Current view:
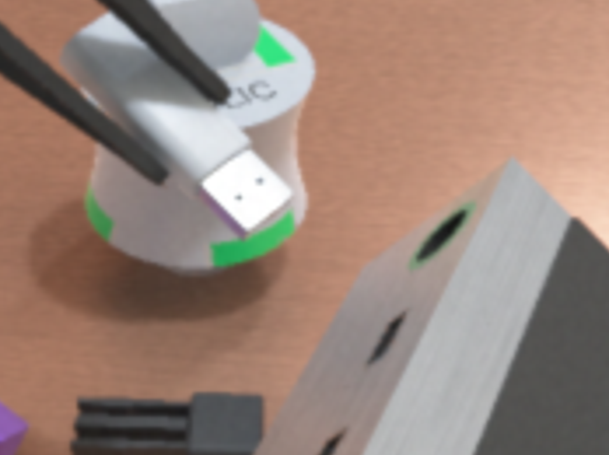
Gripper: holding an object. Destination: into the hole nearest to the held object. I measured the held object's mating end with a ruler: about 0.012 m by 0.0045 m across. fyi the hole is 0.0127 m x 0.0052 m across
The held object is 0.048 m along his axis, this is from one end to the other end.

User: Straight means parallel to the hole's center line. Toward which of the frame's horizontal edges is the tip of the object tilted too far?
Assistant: Toward the bottom edge
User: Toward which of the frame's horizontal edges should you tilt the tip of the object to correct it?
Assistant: Toward the top edge
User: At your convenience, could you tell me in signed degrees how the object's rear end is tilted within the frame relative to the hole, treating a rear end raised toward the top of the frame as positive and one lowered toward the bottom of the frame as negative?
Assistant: +2°
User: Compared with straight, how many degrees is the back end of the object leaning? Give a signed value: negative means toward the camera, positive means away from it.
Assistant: +20°
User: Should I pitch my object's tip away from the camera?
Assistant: Yes.
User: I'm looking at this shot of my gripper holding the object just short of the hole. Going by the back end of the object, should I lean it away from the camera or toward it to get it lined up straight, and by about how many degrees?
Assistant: Toward the camera, 20°
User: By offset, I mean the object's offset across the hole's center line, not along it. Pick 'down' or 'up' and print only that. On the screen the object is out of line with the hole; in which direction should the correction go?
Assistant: down
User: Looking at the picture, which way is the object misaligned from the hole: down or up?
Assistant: Up
